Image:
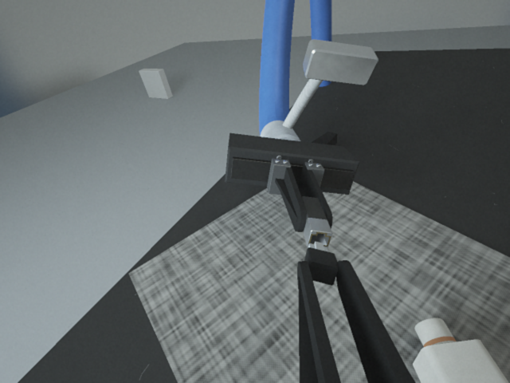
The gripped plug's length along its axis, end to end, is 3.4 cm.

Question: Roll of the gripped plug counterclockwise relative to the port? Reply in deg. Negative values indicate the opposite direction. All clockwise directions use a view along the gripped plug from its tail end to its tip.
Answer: -2.4
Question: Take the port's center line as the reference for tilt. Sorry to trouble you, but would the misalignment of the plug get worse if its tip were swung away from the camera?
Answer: Yes
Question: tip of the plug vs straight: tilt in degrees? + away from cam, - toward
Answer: +19.3°
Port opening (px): (319, 240)
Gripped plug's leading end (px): (316, 249)
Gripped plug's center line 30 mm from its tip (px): (321, 270)
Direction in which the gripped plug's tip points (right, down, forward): [0.14, -0.16, 0.98]
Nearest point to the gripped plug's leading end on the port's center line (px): (322, 248)
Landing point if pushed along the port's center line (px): (314, 241)
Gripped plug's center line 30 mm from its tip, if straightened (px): (326, 284)
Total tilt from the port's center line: 19.3°
